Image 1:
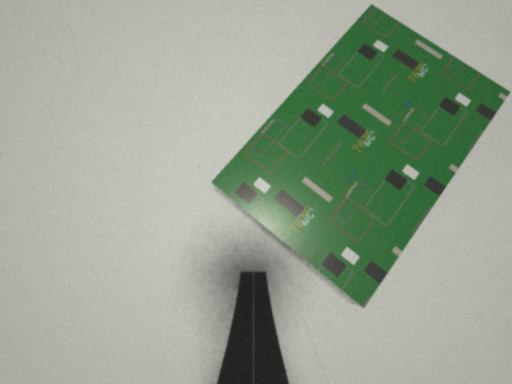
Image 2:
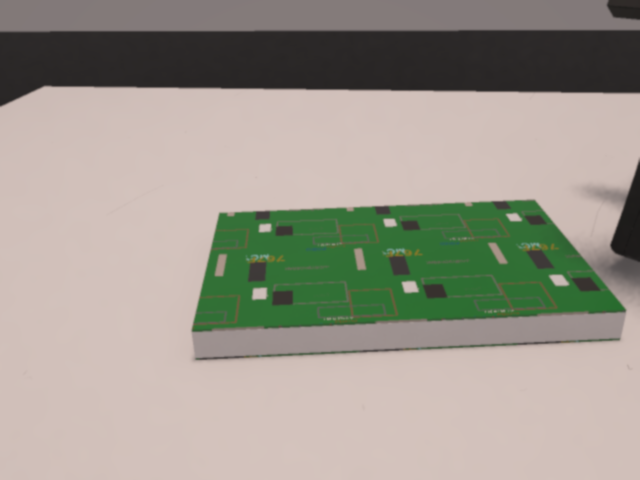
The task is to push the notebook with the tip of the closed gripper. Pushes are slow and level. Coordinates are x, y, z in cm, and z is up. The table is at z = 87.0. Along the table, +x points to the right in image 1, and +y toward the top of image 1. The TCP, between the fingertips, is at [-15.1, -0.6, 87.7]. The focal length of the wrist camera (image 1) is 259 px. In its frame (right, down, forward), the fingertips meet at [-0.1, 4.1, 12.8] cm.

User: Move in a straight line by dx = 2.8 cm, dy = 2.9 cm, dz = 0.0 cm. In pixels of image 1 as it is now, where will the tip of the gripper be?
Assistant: [307, 217]

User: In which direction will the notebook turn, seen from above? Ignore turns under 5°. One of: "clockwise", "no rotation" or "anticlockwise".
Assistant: no rotation
